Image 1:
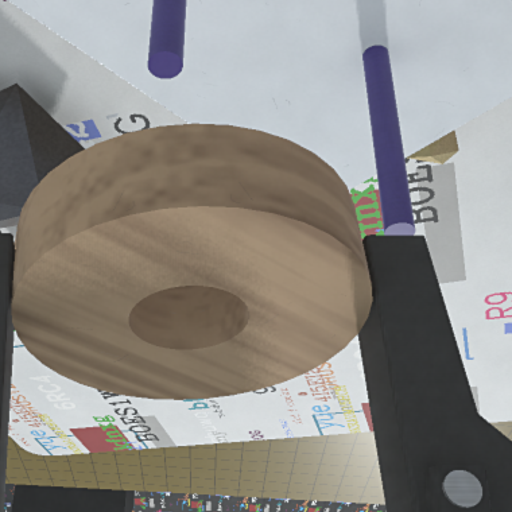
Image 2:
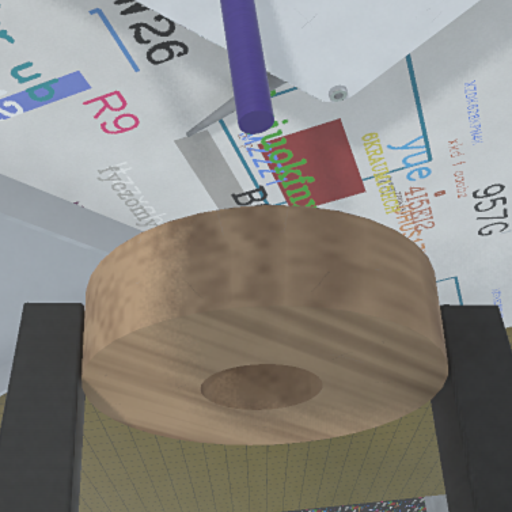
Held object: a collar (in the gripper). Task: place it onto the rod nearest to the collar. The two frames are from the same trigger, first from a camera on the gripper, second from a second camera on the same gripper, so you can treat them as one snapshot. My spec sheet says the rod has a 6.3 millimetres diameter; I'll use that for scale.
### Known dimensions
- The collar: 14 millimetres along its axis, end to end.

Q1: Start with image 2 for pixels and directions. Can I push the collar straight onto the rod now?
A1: No. Tilt the collar's rear end 5° right, pivoting on its leading end. Move the collar 4.1 mm right and 4.2 mm to the far side. Then push it straight on.
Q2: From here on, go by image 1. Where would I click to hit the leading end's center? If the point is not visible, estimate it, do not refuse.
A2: [183, 241]
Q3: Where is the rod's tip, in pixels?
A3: [165, 65]
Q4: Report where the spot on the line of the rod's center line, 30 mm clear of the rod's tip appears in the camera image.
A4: [156, 195]
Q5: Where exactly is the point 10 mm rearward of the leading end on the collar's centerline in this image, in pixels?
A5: [187, 295]
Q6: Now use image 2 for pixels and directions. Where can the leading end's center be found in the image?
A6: [257, 300]
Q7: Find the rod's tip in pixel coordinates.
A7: [256, 122]
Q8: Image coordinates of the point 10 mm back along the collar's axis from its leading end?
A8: [259, 361]
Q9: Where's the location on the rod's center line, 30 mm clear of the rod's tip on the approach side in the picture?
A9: [280, 274]
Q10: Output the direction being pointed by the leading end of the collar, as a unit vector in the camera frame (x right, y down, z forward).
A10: [0.01, -0.91, 0.42]
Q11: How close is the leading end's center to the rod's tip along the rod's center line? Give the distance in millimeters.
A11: 36.1 mm
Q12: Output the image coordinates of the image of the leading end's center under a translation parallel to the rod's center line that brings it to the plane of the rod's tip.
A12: [230, 111]
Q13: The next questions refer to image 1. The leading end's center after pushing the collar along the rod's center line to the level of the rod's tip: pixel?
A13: [190, 81]
